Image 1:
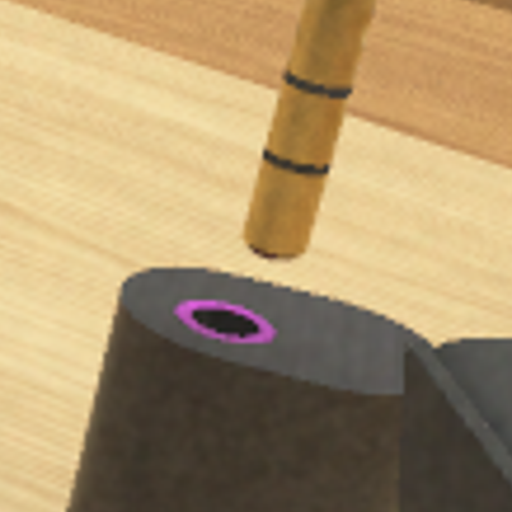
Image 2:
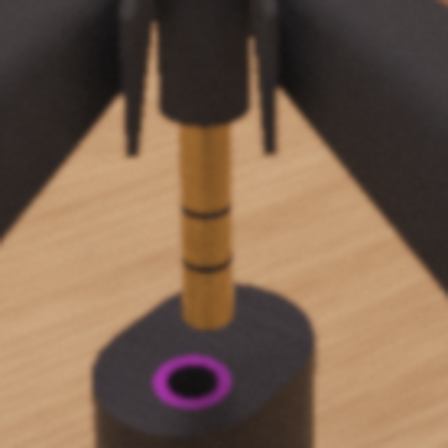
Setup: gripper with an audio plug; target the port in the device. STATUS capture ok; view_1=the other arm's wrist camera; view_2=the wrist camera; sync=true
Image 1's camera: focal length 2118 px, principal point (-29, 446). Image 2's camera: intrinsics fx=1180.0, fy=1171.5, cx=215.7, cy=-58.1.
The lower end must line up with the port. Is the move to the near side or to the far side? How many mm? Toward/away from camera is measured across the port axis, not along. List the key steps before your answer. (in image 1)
Image 1: lower end at (271, 252), port at (225, 322)
Image 2: lower end at (208, 319), port at (192, 381)
Let g be the gap along the axis, d the offset away from image 1's camera, and s the offset to the right in image 1
s ≈ 2.5 mm
In image 1 it looks 7.5 mm out along the axis: 0.93 g + 0.36 d = 7.5
In image 2 it looks 2.1 mm across the axis (right is positive): -0.75 d + 0.66 s = 2.1
Solving: g = 8.3 mm, d = -0.6 mm
So: Far side, 0.6 mm
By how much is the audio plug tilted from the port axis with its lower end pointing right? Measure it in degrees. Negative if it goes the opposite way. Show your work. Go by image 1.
Lower end at (271, 252)
20 mm back along its center line: (327, 49)
If it were straight, that would be at (327, 49)
The difference has a component of 0.0 px left
At about 11.1 px/mm, that's 0.0 / 11.1 = 0.0 mm
Its tail end leans asin(0.0 / 20) = 0° that way
So: 0
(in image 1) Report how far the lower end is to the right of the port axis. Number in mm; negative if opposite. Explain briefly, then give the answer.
Lower end at (271, 252), port at (225, 322)
Gap along the axis ≈ 8.2 mm
Pushed straight in, it lands at (250, 331)
Its miss has a component of 25.9 px right
Scale that way ≈ 10.4 px/mm
Offset = 25.9 / 10.4 = 2.5 mm
So: +2.5
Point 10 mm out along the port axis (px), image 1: (251, 226)
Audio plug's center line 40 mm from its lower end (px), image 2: (203, 28)
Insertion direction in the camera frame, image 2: [0.01, 0.95, 0.32]
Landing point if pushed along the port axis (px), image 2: (209, 373)
